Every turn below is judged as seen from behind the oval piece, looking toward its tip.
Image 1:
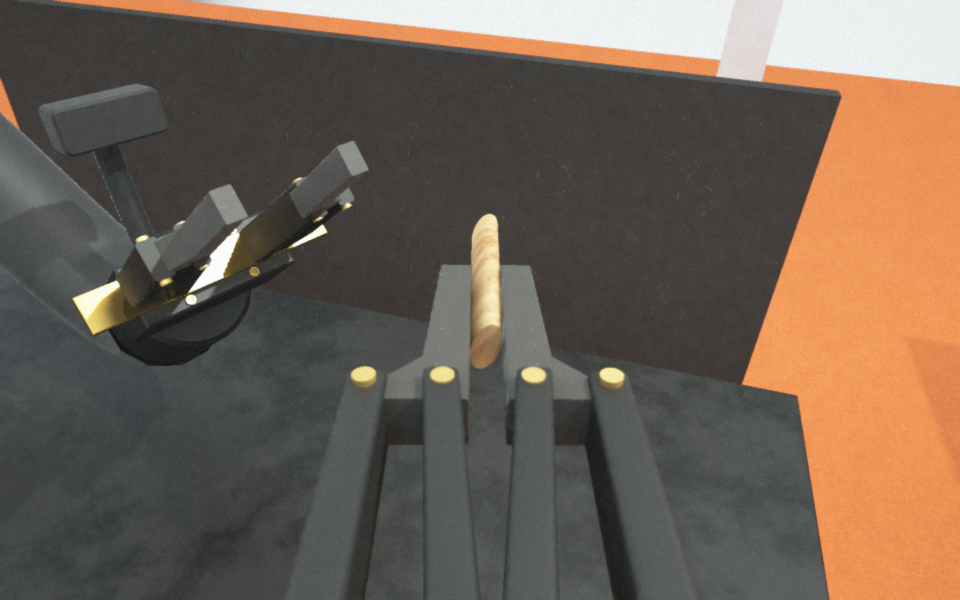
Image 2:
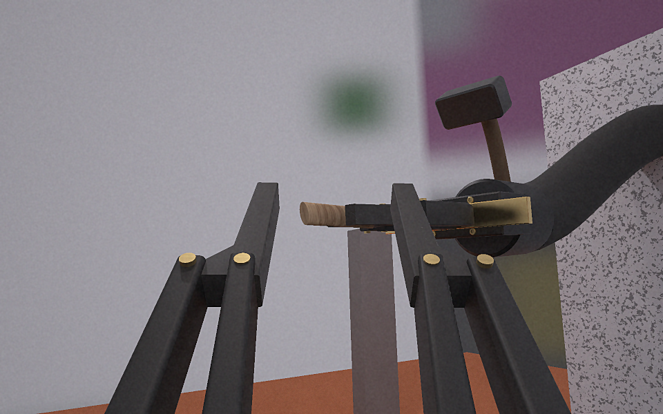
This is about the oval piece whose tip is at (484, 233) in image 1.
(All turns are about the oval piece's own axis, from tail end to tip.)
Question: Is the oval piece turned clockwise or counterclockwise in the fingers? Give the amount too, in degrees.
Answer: 17 deg clockwise

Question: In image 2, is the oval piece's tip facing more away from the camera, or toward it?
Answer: Toward

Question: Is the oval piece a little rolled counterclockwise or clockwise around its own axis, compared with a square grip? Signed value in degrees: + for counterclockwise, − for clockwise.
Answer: -17
